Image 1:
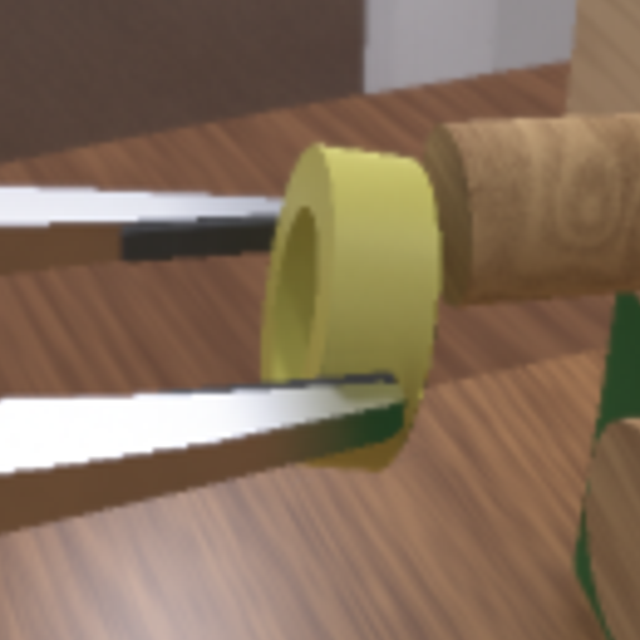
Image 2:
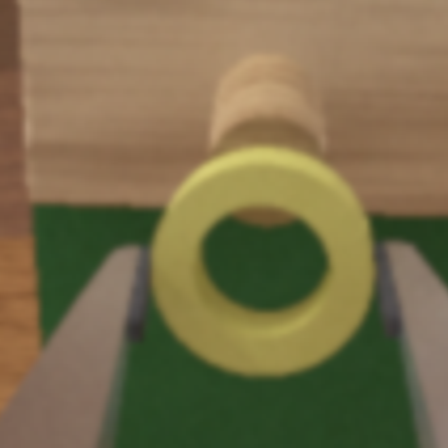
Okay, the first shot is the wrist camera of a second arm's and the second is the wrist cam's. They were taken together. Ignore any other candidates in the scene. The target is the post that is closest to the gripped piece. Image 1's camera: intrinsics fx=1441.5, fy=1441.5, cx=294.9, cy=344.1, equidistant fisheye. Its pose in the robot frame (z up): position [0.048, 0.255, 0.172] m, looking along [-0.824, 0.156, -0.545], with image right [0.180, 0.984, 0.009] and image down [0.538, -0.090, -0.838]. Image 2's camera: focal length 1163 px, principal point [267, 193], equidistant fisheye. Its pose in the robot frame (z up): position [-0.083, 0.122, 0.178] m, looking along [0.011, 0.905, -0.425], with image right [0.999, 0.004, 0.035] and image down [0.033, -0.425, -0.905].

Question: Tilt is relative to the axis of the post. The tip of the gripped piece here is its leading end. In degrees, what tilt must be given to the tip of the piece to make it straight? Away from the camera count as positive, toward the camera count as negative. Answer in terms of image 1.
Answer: -3°
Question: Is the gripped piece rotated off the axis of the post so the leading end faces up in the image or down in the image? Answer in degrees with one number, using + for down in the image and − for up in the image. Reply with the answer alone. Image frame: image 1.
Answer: +11
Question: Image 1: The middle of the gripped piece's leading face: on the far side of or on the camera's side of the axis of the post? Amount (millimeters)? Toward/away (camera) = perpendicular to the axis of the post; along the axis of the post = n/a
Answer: far side, 5.9 mm
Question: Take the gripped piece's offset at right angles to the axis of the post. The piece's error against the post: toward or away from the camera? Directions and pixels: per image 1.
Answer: Away
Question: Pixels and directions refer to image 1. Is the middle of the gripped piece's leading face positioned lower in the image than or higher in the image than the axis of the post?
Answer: lower
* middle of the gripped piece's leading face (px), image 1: [391, 315]
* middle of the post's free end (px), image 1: [445, 215]
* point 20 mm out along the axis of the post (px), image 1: [259, 229]
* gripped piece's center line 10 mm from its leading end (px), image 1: [302, 305]
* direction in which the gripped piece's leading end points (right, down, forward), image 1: [0.97, 0.10, 0.21]
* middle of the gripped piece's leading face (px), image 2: [265, 251]
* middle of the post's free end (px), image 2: [267, 171]
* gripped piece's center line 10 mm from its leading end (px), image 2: [262, 270]
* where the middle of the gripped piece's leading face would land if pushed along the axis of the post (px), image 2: [266, 235]
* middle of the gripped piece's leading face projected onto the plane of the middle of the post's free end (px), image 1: [439, 310]
